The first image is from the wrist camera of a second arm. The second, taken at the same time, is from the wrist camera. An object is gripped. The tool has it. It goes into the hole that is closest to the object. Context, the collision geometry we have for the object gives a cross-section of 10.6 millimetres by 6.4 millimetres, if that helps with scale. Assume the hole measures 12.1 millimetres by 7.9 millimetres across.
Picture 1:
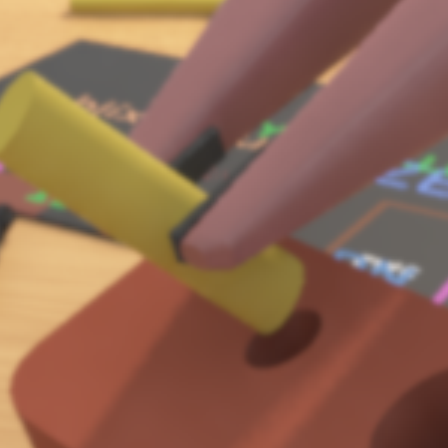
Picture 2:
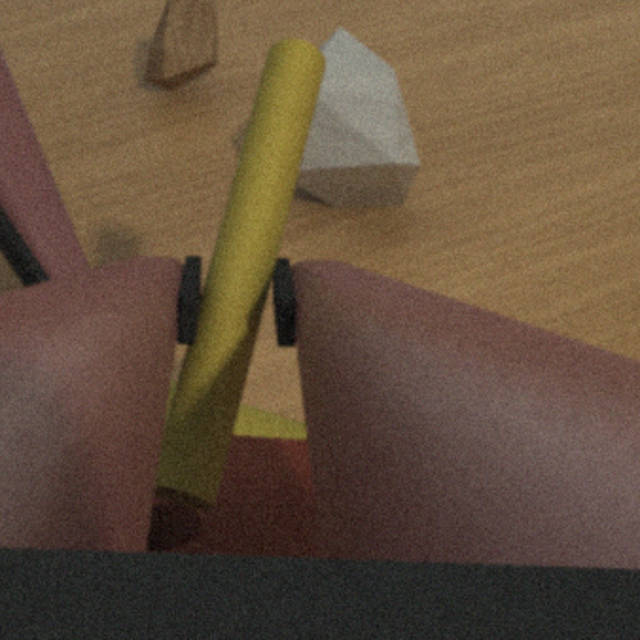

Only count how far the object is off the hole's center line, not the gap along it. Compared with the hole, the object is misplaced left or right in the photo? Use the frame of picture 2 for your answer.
Right
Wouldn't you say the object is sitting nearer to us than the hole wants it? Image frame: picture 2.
Yes
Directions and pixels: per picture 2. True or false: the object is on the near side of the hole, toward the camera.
True
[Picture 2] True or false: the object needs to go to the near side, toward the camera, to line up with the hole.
False
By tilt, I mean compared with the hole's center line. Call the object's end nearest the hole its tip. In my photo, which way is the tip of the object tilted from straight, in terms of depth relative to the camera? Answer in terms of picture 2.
Toward the camera
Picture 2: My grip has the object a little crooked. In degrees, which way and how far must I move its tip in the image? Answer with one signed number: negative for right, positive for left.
-15°
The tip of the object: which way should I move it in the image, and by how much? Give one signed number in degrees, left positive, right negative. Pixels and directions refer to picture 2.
-15°
